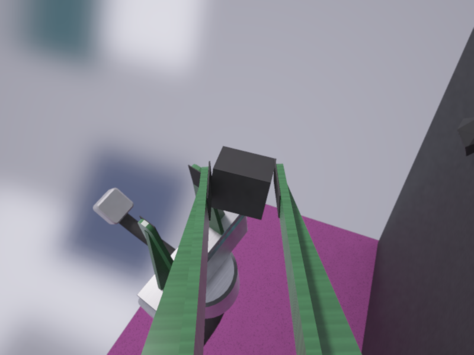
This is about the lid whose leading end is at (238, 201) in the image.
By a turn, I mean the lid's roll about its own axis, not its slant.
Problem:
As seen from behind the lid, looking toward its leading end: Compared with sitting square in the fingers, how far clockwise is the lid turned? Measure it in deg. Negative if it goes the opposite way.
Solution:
13

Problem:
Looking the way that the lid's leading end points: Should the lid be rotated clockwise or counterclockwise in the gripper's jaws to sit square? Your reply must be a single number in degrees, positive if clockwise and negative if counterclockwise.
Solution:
-13
